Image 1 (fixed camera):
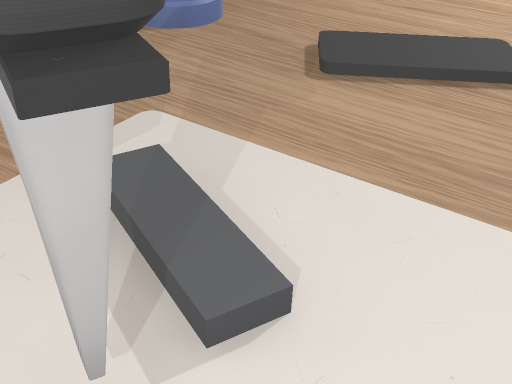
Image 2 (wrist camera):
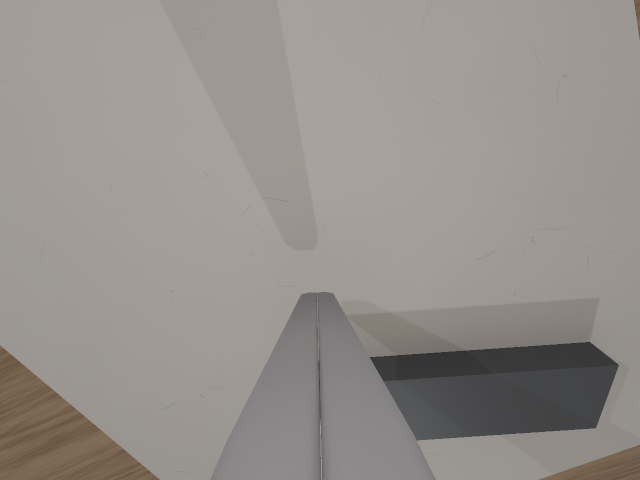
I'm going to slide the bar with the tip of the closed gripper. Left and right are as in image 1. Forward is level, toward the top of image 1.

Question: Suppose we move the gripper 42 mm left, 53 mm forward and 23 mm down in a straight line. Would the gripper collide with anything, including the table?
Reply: Yes.
